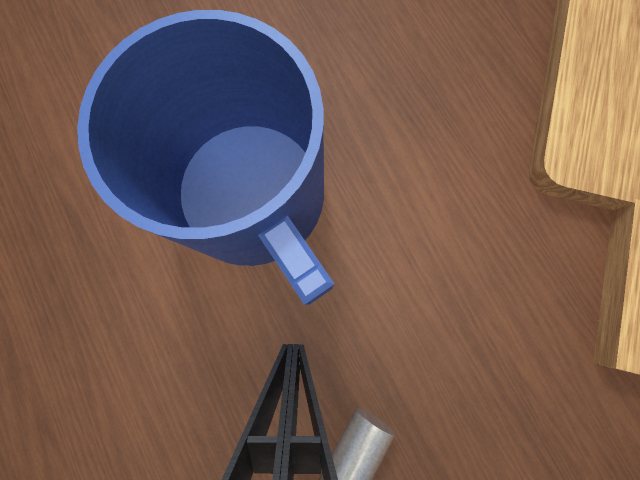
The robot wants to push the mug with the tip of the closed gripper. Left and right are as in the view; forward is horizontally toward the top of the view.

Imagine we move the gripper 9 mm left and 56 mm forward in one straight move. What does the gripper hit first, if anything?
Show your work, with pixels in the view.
Path of the gripper's tip: (294, 356) to (269, 189)
Height above the table: 64 mm to 64 mm
After 21 mm, a finger hits the mug at (293, 289).
Answer: The mug
